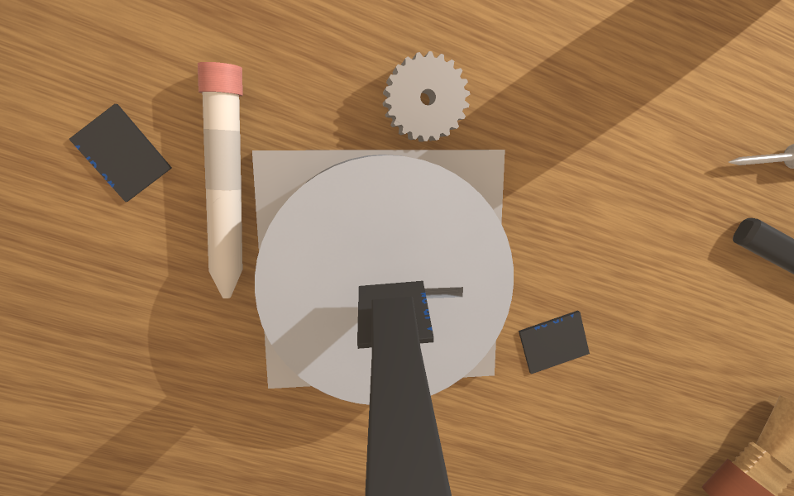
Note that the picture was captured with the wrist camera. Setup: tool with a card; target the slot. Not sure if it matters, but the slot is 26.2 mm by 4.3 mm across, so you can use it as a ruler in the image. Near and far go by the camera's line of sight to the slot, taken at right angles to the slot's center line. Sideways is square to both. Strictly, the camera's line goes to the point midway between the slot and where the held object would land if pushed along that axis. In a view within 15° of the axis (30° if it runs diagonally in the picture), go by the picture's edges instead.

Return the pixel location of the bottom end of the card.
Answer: (391, 285)

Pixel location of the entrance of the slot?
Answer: (431, 293)

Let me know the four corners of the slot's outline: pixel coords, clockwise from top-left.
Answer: (398, 289), (463, 286), (462, 297), (398, 299)

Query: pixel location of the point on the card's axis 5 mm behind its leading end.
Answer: (391, 293)

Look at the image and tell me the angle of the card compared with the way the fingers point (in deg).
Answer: 0

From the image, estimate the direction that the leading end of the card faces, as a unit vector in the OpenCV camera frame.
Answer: [-0.06, -0.50, 0.87]

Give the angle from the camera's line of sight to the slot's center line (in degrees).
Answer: 21

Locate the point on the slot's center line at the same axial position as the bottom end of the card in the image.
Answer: (436, 301)

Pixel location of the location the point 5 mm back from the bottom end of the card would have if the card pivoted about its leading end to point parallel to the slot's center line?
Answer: (392, 289)

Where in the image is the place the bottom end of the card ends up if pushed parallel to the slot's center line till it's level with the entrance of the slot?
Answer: (388, 277)

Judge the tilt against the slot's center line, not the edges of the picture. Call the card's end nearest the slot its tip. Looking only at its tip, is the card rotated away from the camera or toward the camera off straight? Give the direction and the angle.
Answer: Toward the camera, 15°

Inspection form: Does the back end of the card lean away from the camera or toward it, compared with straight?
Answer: The back end leans 15° away from the camera.

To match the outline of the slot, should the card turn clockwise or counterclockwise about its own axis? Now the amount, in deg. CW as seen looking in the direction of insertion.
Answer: 5 deg clockwise

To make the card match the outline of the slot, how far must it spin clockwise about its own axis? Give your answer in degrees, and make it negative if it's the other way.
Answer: +5

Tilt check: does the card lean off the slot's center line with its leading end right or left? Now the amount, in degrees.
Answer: 10 deg right

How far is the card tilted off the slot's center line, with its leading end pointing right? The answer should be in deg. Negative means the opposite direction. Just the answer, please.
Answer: +10

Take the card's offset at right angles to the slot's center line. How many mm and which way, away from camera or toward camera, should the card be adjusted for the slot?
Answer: 14 mm away from the camera.
